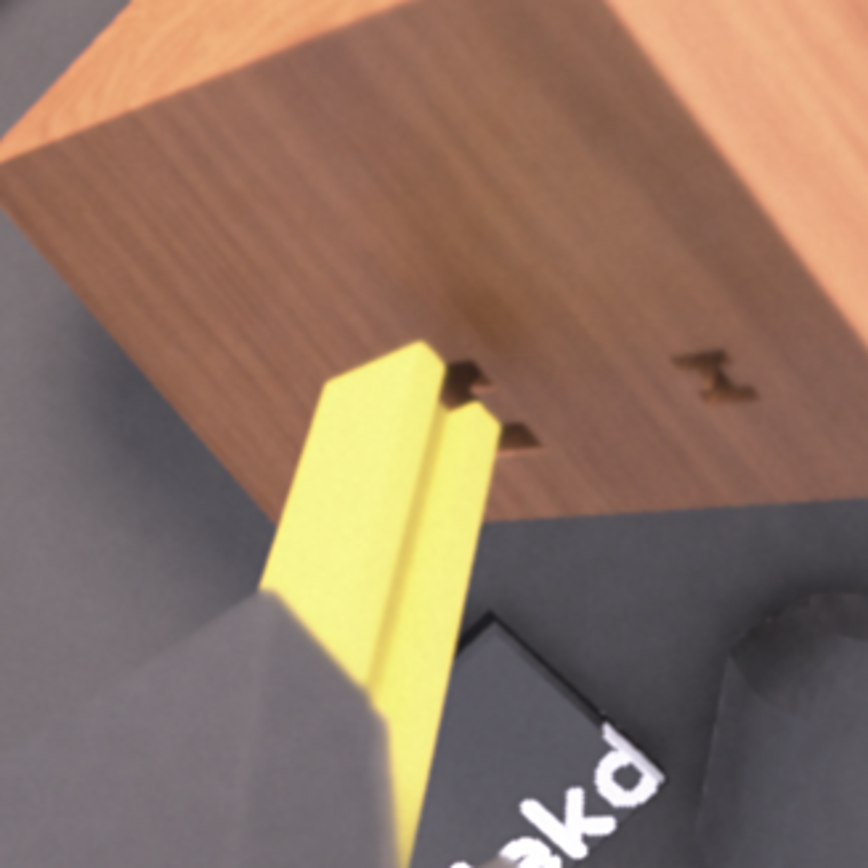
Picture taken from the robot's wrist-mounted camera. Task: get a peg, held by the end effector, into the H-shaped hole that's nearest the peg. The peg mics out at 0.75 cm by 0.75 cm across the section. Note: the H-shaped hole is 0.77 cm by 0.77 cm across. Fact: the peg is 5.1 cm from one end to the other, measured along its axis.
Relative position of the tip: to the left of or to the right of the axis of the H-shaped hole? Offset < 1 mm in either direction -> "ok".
left

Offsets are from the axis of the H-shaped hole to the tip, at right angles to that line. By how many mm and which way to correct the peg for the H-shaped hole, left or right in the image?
3 mm right

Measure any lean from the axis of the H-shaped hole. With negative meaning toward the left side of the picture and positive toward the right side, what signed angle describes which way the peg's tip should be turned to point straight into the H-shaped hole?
+13°

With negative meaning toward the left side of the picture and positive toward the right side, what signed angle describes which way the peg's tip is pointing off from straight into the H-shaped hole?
-13°

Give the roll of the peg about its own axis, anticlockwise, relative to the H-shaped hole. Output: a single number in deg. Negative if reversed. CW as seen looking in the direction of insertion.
0

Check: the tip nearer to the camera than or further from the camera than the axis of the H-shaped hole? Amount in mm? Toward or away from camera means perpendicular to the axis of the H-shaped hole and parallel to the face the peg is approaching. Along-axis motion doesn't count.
nearer, 5 mm

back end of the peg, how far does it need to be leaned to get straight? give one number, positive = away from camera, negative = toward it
+13°

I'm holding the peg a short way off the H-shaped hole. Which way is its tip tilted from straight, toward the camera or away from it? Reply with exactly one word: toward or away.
away
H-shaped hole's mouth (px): (465, 411)
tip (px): (412, 404)
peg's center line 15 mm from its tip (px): (358, 605)
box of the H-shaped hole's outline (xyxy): [393, 362, 540, 457]
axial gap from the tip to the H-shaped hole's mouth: 5 mm
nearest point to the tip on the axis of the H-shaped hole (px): (433, 464)
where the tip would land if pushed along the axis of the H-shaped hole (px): (445, 351)
